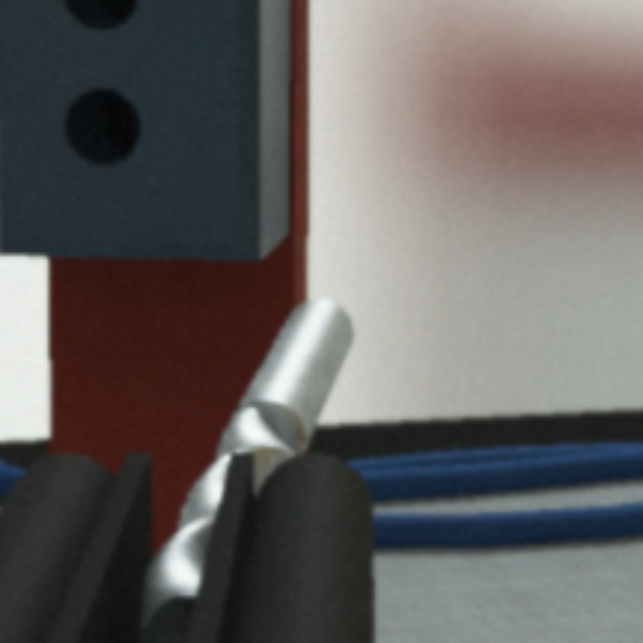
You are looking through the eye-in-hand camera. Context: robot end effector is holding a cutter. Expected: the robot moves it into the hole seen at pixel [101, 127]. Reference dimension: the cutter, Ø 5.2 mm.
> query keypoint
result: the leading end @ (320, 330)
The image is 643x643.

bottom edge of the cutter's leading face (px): (321, 356)
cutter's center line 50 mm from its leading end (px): (210, 550)
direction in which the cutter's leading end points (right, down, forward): [0.11, -0.28, 0.95]
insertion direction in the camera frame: [0.07, -0.17, 0.98]
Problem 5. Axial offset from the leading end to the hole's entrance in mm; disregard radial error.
Hard to tell from nearly end-on: roughly 0 to 5 mm. A side view would settle it.
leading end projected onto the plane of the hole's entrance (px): (323, 326)
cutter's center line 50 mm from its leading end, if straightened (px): (239, 455)
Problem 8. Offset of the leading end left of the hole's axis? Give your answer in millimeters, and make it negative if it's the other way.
-17.0
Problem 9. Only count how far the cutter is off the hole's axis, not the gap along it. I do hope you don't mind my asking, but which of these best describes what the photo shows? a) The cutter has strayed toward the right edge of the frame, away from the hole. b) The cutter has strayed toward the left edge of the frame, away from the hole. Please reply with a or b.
a
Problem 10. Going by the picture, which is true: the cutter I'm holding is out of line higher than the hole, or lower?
lower
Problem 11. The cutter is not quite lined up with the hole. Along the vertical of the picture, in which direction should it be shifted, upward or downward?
Upward
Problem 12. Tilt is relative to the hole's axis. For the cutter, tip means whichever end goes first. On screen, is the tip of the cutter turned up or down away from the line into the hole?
up
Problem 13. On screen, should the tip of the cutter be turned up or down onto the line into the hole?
down
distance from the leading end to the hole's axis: 22.8 mm
